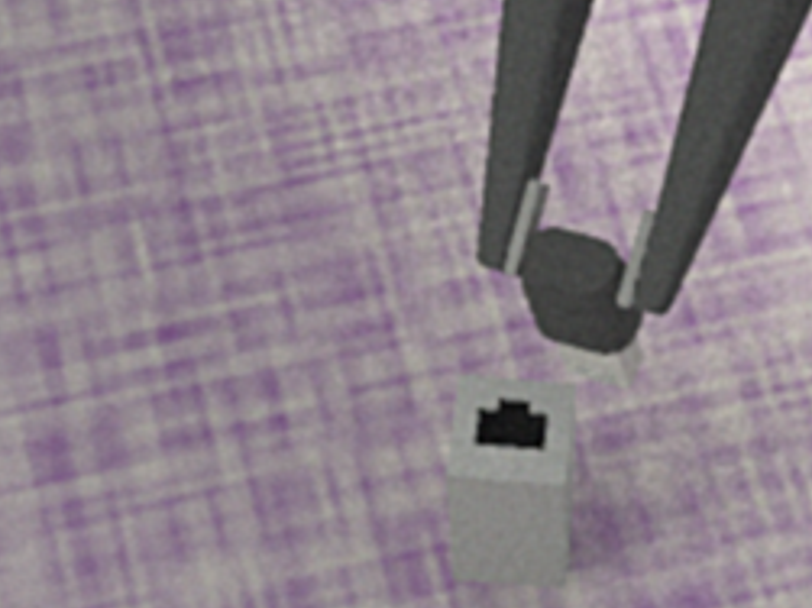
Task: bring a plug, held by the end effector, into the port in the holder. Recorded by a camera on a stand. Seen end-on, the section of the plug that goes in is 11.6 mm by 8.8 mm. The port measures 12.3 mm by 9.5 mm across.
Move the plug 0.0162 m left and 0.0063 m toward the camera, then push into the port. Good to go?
Not yet. Tilt the plug's top 11 deg right and 3 deg toward the camera, pivoting on its leading end. Turn it 18 deg counterclockwise, as seen from its top. Then make that move, and guide it straight in.
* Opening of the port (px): [511, 429]
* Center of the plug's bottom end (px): [606, 366]
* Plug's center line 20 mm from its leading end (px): [584, 304]
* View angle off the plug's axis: 33 deg
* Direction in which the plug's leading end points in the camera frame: [0.14, 0.52, 0.84]
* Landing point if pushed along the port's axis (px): [605, 396]
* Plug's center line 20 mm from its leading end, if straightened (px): [607, 307]
